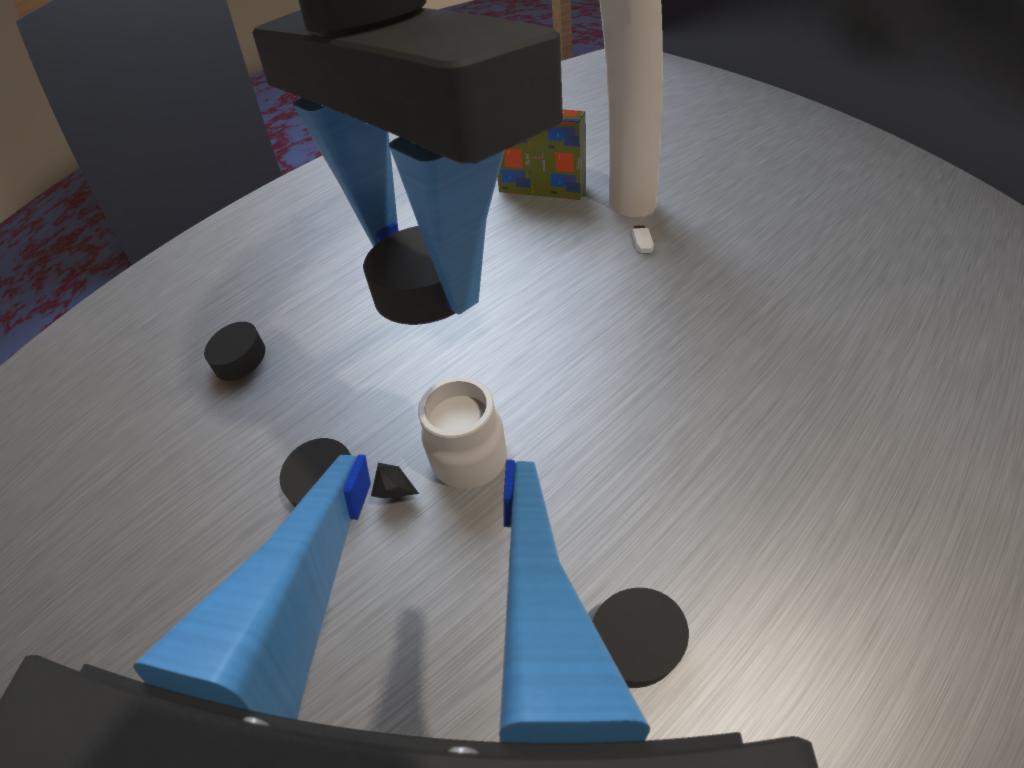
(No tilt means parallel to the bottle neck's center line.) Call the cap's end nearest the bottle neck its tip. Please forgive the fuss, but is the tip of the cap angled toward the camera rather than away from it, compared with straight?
Yes
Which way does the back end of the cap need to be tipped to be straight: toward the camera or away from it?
The back end needs to be tipped toward the camera.
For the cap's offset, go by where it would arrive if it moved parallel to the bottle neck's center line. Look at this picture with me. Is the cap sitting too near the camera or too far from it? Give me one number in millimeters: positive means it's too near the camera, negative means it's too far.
-2.6 mm
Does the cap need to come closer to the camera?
Yes.
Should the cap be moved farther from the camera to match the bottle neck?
No
